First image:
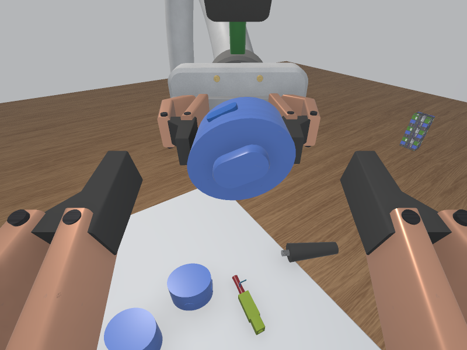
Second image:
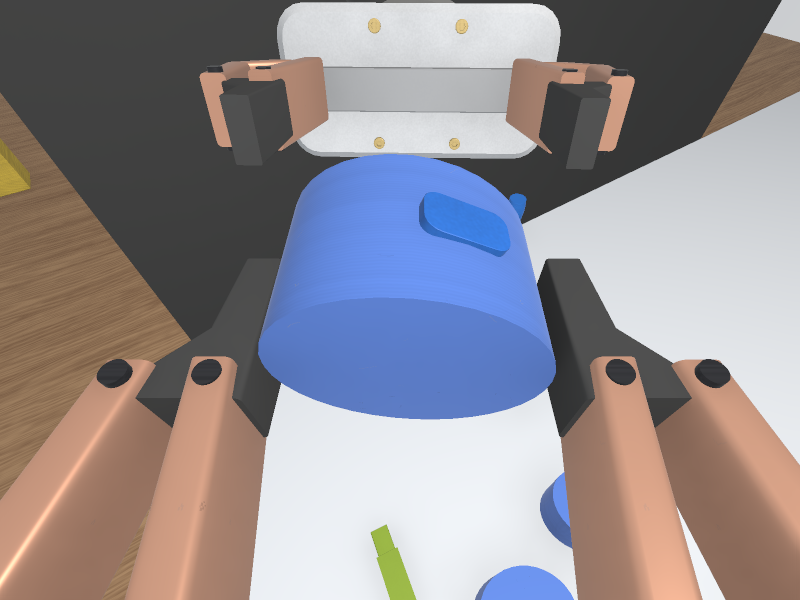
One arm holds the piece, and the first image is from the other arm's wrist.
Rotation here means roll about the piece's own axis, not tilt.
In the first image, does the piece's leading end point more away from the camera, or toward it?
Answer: Toward
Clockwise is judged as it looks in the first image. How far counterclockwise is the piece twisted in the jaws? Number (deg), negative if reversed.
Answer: 23.8
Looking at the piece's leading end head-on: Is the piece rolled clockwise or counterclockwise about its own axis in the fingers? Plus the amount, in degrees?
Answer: 23.8° counterclockwise
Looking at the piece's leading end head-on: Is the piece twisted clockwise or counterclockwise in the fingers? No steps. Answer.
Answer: Counterclockwise
